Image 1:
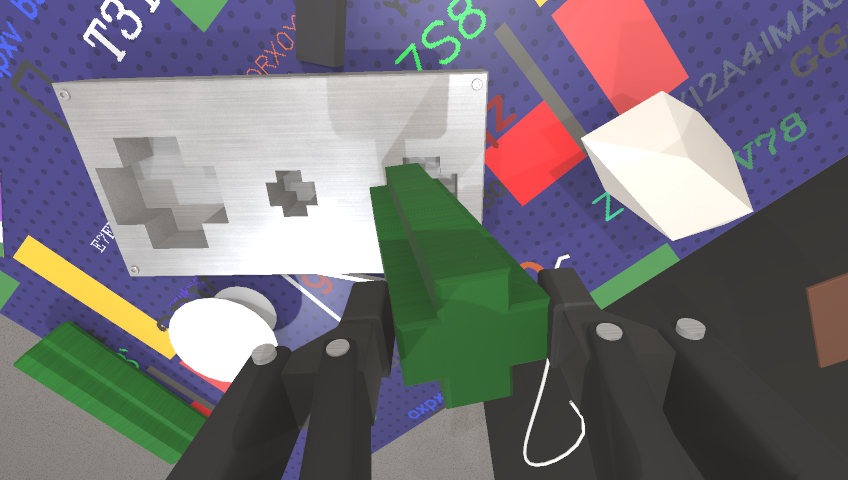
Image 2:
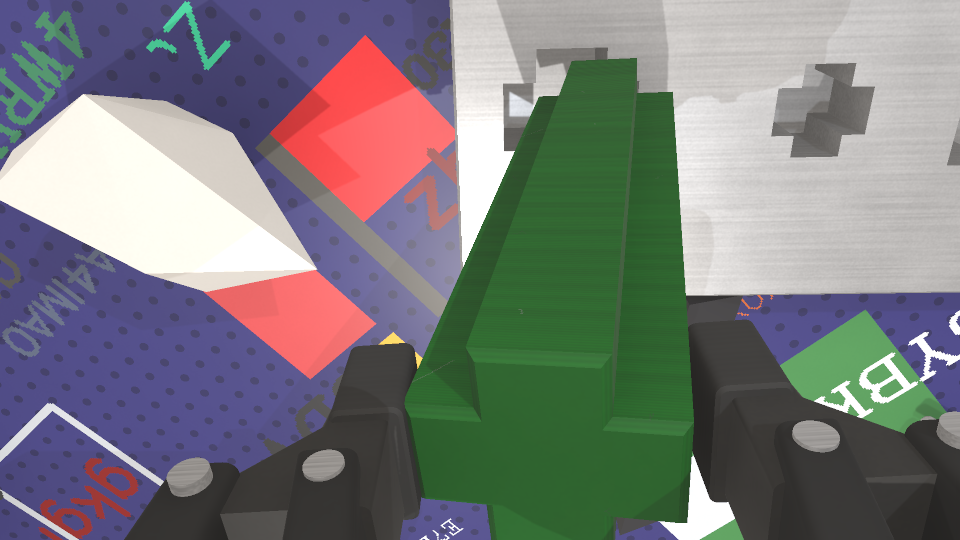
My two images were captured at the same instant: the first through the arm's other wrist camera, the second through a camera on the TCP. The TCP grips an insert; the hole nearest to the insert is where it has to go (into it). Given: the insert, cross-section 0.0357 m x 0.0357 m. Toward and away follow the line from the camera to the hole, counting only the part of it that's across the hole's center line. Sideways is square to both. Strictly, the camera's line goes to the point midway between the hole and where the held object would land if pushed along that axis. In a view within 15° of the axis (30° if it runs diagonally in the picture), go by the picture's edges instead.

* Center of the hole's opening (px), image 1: x=422, y=191
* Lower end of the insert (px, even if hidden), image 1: x=405, y=197
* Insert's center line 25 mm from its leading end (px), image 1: x=411, y=211
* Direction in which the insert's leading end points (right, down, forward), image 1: [-0.17, -0.36, 0.92]
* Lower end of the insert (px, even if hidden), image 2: x=605, y=123
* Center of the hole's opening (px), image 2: x=570, y=116
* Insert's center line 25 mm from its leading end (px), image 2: x=599, y=156
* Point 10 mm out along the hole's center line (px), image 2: x=573, y=125
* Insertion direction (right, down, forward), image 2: [0.02, -0.44, 0.90]
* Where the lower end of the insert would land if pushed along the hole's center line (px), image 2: x=601, y=115
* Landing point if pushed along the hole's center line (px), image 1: x=406, y=192

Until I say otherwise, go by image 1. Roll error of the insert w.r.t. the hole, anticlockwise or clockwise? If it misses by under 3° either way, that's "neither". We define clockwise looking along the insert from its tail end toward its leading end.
Anticlockwise

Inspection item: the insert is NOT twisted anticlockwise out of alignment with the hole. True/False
False

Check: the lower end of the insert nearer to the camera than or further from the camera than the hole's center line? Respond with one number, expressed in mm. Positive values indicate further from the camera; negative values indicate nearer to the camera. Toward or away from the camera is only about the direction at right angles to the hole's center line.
1.6

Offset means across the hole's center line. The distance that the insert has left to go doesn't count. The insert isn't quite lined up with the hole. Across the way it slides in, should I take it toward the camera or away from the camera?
toward

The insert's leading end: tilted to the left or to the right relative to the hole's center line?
Left

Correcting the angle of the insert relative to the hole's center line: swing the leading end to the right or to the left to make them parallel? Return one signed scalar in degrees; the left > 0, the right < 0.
-10

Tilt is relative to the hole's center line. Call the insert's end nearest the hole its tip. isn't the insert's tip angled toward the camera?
no

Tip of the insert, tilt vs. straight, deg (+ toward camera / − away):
-6°

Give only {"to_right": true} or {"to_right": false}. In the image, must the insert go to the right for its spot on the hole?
{"to_right": true}

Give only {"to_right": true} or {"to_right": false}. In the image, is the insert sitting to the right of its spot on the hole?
{"to_right": false}
